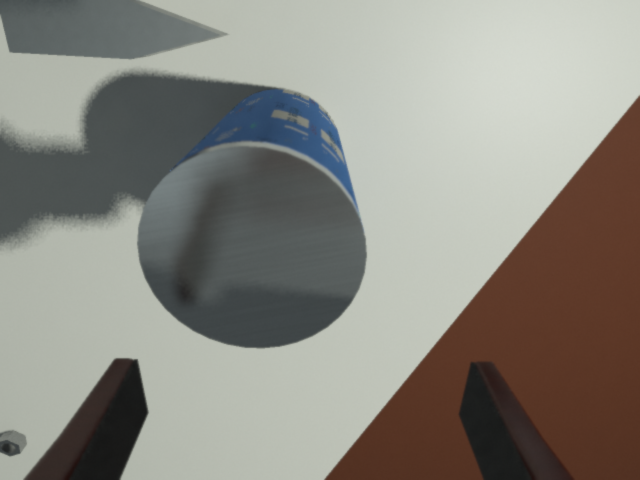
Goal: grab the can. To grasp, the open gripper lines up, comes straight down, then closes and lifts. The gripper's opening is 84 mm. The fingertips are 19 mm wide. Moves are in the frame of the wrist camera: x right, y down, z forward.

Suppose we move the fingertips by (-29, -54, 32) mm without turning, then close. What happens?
A finger hits the can on the way in.
